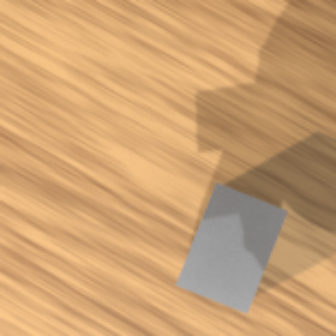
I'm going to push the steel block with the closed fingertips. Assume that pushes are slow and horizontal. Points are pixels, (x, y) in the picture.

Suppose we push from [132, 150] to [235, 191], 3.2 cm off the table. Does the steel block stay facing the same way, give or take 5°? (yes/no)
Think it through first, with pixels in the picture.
In the picture, it goes mostly right.
The center of mass is at [231, 246].
The push's line passes above the center of mass.
Pushing right, above the center of mass, turns it clockwise.
Answer: no
